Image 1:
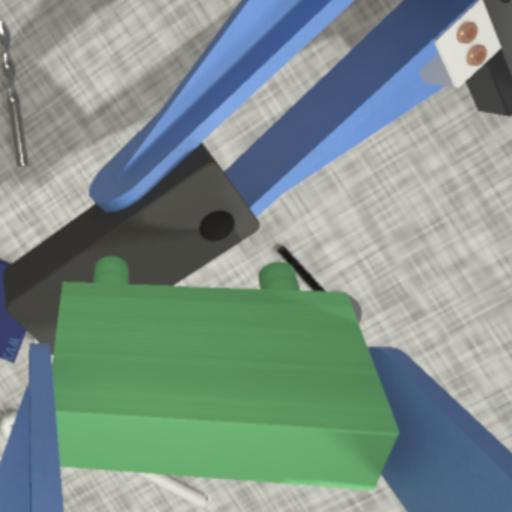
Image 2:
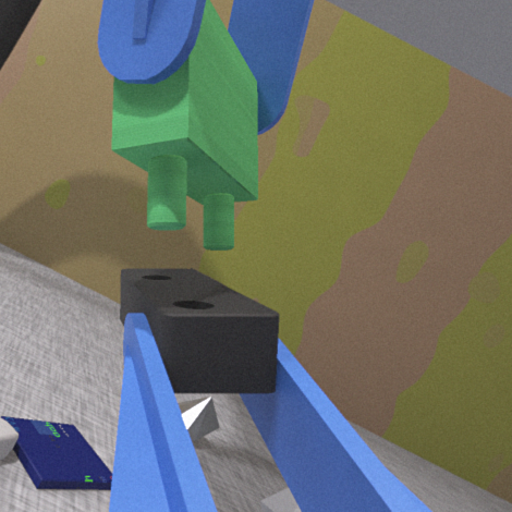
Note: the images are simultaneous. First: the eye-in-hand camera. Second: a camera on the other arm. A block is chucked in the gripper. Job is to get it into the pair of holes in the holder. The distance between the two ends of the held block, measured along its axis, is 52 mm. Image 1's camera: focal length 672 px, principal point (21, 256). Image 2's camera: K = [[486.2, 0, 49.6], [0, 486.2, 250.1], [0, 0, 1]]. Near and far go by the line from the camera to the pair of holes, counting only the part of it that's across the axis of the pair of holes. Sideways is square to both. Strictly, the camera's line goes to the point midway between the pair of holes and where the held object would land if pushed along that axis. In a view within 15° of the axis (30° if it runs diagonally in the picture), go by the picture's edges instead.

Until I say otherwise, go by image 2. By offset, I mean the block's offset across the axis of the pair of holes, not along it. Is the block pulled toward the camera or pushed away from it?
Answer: pulled
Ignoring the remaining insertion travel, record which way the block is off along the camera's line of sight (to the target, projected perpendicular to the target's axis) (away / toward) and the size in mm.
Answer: Toward, 8.0 mm
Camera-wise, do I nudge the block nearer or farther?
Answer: farther
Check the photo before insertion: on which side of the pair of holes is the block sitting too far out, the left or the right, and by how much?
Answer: The right, 5.5 mm
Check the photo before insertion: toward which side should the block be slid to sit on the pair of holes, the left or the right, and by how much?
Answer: The left, 5.5 mm
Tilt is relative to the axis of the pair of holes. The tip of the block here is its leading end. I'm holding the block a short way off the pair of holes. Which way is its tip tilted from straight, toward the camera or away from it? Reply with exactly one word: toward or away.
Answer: toward
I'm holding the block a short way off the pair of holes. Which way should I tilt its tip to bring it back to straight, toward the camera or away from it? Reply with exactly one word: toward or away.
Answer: away
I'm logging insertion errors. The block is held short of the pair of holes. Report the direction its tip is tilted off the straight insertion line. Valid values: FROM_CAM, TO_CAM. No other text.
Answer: TO_CAM
